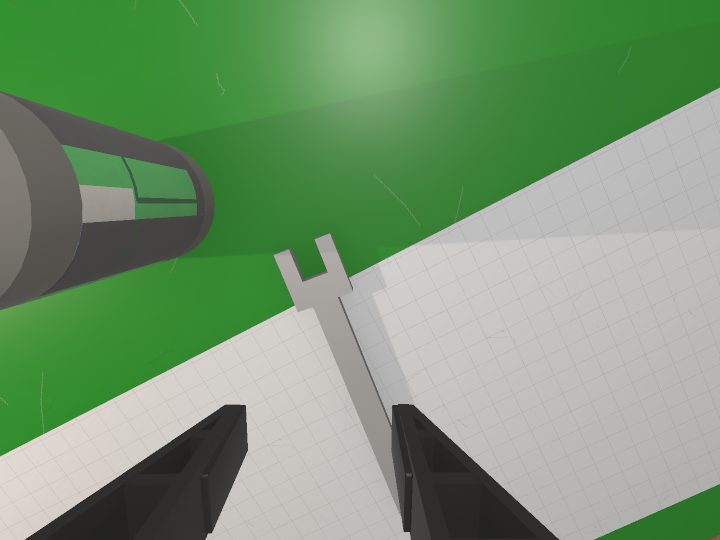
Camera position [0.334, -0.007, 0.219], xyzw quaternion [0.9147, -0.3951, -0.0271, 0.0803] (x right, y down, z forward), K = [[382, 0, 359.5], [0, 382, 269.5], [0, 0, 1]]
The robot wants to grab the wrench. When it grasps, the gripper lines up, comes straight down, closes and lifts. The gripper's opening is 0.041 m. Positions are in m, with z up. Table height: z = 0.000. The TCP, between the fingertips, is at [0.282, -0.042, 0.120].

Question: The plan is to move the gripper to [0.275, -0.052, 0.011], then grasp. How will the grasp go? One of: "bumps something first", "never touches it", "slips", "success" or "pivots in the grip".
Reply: never touches it

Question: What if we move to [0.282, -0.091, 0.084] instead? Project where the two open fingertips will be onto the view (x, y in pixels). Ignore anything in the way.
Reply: [369, 451] and [472, 451]

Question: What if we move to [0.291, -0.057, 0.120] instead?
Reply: [309, 438] and [451, 437]

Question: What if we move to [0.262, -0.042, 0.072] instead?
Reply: [247, 393] and [346, 393]

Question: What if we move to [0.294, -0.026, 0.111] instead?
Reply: [239, 350] and [376, 350]

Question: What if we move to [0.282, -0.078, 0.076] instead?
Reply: [342, 419] and [442, 419]

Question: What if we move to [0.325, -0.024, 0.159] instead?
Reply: [266, 316] and [515, 317]

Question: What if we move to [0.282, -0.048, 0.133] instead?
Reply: [248, 471] and [411, 470]

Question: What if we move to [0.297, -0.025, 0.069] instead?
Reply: [273, 302] and [375, 302]
